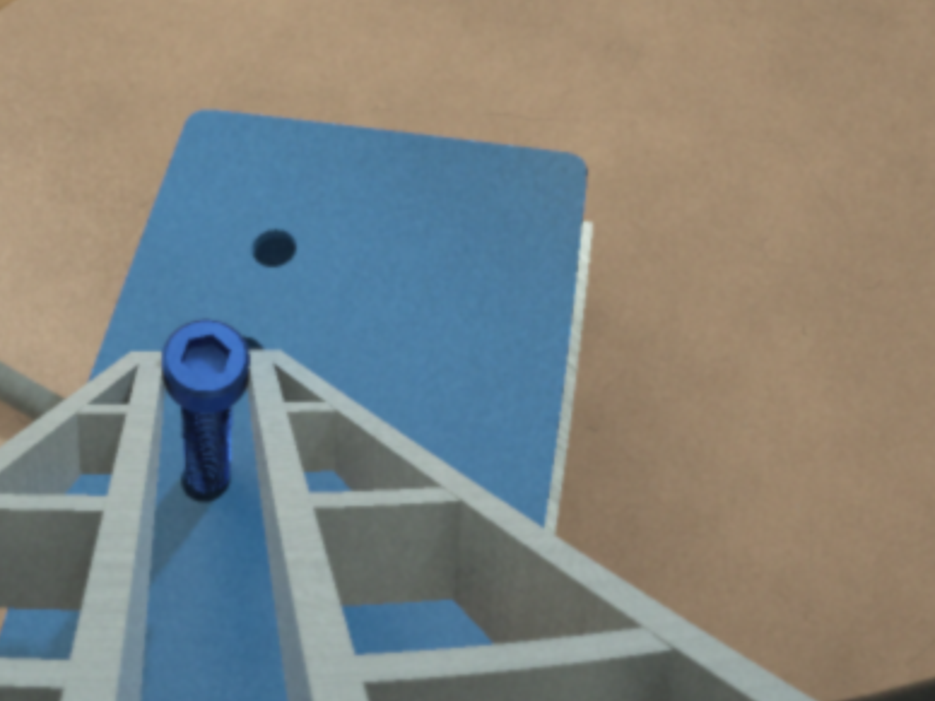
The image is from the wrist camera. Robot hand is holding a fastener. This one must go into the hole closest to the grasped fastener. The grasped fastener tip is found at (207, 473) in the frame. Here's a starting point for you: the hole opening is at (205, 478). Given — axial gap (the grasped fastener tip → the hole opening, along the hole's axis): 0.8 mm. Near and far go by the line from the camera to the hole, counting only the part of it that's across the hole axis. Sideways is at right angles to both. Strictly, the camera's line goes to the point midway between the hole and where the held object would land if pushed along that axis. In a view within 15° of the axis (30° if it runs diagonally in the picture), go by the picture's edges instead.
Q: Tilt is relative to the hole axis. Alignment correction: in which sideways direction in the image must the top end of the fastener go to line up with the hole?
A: Left

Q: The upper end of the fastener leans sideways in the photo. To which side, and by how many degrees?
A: Right, 9.1°

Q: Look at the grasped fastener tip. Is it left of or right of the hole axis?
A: right

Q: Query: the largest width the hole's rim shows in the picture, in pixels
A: 51 px

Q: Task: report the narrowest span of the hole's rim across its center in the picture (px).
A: 46 px

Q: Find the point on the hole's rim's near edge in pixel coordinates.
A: (216, 499)

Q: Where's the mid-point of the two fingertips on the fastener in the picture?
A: (205, 369)

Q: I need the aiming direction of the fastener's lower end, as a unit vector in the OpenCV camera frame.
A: [-0.07, 0.60, 0.80]

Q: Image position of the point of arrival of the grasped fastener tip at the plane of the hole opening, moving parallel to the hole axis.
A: (208, 474)
